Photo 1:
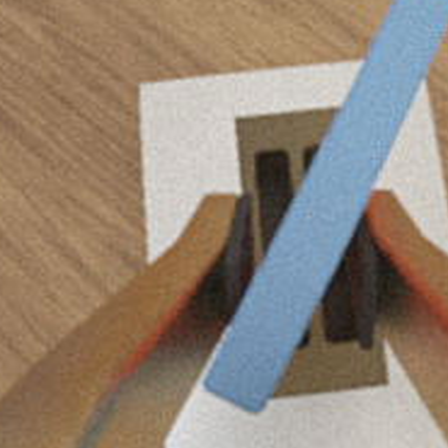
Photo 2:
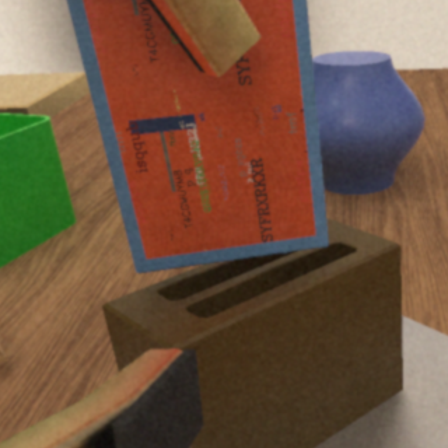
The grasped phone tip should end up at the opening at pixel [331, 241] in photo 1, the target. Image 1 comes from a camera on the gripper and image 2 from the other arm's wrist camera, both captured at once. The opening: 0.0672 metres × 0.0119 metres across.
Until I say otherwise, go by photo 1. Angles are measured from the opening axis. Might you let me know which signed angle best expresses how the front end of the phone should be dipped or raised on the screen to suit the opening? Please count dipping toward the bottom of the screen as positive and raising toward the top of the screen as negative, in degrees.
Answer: +2°

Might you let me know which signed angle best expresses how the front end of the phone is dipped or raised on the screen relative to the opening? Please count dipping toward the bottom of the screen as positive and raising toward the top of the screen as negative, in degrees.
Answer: -2°

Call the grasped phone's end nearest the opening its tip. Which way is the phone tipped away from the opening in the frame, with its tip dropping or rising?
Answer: rising

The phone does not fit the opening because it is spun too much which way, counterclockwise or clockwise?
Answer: clockwise

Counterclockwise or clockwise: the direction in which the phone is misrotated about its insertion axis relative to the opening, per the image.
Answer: clockwise

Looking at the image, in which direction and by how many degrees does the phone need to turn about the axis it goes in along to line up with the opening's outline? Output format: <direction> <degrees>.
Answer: counterclockwise 33

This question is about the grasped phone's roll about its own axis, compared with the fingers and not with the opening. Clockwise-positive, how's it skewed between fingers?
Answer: +27°

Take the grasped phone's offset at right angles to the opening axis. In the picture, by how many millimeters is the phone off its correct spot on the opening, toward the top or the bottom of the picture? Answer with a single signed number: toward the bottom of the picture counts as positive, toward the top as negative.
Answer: +9.3 mm

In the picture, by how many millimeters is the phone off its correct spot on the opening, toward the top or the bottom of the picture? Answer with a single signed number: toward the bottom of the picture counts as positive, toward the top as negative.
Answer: +9.3 mm

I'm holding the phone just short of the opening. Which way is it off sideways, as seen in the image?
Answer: Left.
